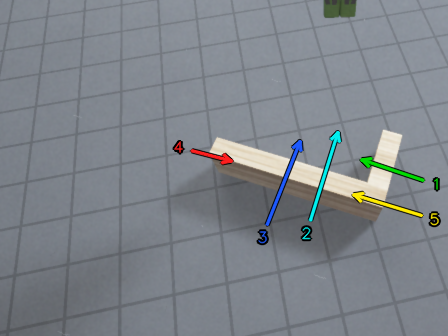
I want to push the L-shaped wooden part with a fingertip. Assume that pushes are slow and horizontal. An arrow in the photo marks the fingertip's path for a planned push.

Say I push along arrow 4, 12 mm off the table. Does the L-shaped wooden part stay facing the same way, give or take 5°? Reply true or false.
true
